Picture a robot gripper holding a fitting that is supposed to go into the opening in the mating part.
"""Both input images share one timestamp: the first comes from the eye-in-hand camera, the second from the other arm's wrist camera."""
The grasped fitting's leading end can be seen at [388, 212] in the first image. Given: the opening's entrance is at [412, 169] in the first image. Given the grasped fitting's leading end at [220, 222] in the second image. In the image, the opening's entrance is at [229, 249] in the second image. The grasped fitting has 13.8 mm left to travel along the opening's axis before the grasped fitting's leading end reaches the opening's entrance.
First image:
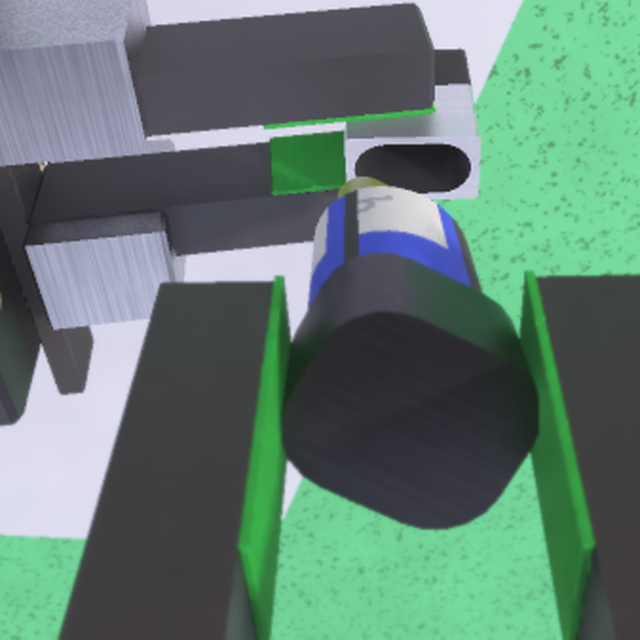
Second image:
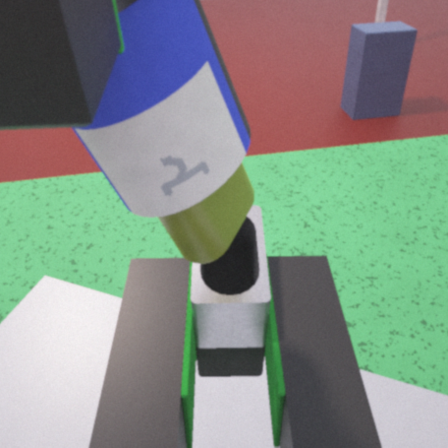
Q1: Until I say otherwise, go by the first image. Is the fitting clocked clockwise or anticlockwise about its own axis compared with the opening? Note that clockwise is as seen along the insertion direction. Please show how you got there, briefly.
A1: Across its tip, its midline runs from [342, 190] to [433, 234]
Matched to the opening, that would run from [336, 214] to [440, 210]
So it's rolled about 30° clockwise
So: clockwise
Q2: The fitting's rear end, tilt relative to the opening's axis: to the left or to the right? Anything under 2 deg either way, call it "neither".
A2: right
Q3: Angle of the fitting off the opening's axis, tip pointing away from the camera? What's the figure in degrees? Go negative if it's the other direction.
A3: 19
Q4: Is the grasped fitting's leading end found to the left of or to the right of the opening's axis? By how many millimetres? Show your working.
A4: Tip at [388, 212], opening at [412, 169]
Gap along the axis ≈ 13.8 mm
Pushed straight in, it lands at [387, 162]
Its miss has a component of 25.3 px to the left
Scale that way ≈ 5.29 px/mm
Offset = 25.3 / 5.29 = 4.8 mm
So: 4.8 mm left
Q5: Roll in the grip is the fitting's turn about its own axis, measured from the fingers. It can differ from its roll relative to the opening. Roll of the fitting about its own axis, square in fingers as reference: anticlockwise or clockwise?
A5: clockwise
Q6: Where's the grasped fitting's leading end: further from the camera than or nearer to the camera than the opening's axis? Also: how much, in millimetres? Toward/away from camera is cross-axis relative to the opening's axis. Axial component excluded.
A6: 1.9 mm nearer
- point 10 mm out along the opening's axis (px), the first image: [414, 205]
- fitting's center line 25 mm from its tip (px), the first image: [395, 279]
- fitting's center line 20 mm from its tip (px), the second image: [176, 138]
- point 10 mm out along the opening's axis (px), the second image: [229, 216]
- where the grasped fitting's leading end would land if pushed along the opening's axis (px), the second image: [221, 268]
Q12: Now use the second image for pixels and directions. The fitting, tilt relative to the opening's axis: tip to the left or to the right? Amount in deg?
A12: 20 deg right
